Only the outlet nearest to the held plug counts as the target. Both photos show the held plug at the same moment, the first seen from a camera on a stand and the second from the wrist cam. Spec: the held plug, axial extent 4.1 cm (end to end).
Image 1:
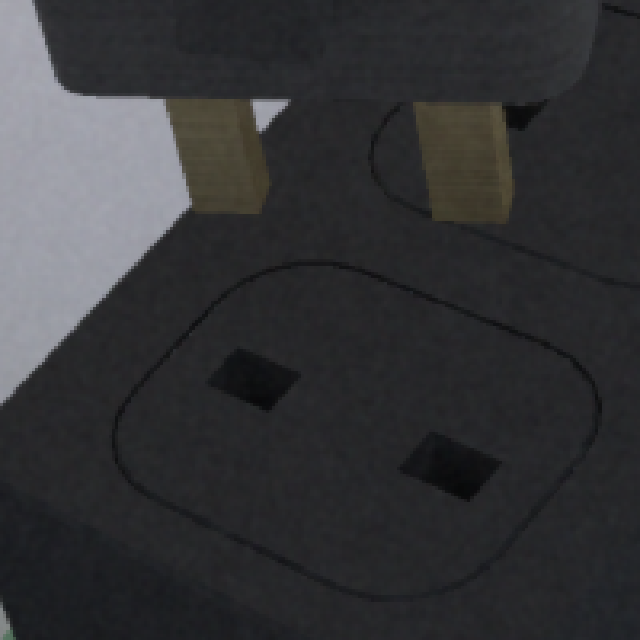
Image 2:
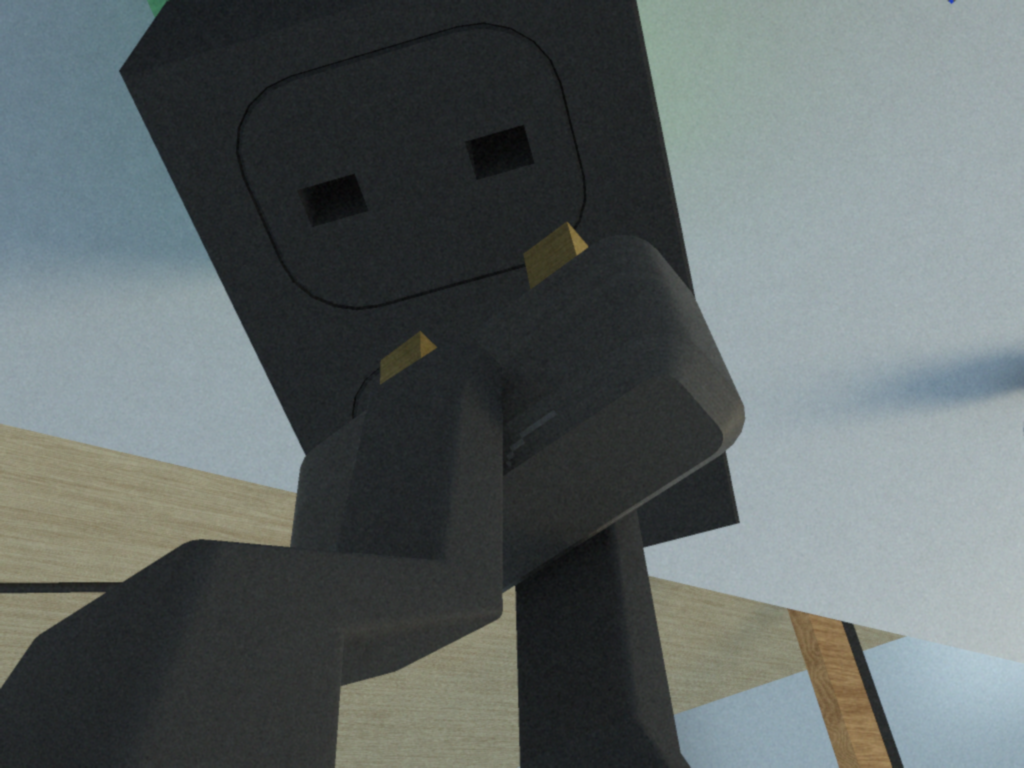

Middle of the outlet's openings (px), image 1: (348, 421)
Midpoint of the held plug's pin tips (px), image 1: (351, 205)
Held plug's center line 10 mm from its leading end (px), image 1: (334, 125)
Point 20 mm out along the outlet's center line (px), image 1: (316, 272)
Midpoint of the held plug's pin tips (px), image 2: (481, 302)
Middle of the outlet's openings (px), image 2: (416, 176)
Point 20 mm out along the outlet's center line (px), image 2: (417, 248)
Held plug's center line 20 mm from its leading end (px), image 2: (492, 397)
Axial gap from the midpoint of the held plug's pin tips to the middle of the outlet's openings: 16.5 mm
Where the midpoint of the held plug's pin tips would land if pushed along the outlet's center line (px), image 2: (473, 239)
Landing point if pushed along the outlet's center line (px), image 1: (375, 328)
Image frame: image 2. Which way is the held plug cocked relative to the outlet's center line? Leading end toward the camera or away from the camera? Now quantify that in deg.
0°
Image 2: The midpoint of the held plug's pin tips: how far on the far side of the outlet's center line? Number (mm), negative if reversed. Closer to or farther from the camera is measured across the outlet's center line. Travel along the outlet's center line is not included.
+9.3
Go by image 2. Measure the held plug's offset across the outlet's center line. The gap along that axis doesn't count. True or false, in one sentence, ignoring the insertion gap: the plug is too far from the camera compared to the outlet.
True, it is too far from the camera.
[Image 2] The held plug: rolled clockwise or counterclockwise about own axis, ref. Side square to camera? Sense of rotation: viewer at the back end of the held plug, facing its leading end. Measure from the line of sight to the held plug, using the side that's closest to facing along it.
Counterclockwise
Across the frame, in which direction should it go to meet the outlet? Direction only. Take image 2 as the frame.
left
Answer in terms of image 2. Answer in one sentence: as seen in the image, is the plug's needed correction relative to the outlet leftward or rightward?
Its needed correction is leftward.
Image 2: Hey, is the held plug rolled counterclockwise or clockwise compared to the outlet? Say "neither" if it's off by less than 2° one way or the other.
Counterclockwise
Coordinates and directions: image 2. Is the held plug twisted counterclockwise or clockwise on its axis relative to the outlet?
Counterclockwise
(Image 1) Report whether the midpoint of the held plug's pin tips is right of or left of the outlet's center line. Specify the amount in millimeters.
4.2 mm right
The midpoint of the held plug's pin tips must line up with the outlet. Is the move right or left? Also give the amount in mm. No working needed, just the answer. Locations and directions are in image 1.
4.2 mm left
